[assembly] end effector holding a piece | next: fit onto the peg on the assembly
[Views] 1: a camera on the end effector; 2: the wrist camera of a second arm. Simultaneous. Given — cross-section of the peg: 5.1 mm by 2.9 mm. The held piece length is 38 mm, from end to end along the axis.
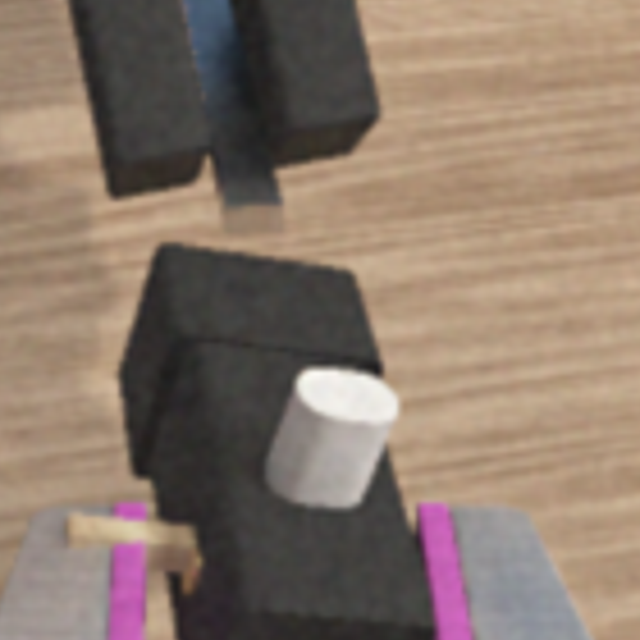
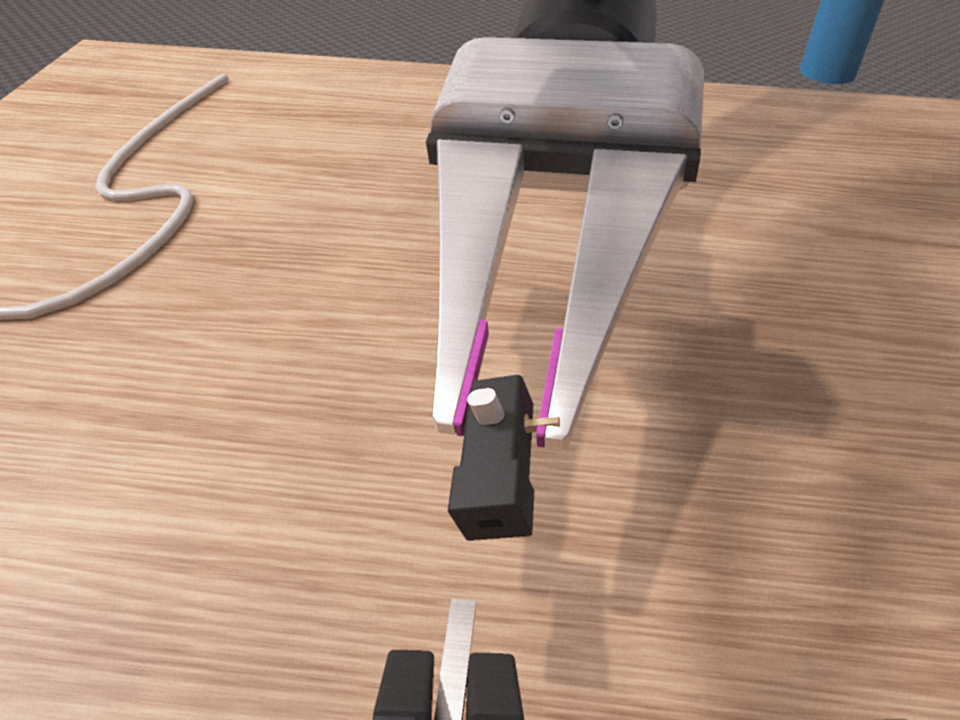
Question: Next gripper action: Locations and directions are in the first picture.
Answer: Roll the piece 15° counterclockwise, as seen from its back end. Shift the piece 3 mm right and 3 mm farther from the camera. Then push it straight on.
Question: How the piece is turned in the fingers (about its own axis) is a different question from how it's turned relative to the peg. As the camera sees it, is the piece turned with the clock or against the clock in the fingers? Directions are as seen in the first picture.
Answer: with
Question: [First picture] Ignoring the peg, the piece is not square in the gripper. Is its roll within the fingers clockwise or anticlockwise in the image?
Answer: Clockwise
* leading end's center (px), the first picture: (234, 324)
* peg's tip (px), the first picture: (254, 220)
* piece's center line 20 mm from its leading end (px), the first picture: (273, 499)
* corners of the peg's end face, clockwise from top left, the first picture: (225, 207), (284, 204), (283, 232), (224, 235)
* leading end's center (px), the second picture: (490, 523)
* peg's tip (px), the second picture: (464, 601)
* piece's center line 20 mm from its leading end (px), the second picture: (497, 450)
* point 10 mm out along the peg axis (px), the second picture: (470, 557)
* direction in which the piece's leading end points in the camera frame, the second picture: [-0.09, 0.73, -0.67]
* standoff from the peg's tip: 17 mm
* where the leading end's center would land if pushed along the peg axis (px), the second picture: (481, 599)
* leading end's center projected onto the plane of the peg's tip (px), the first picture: (211, 203)
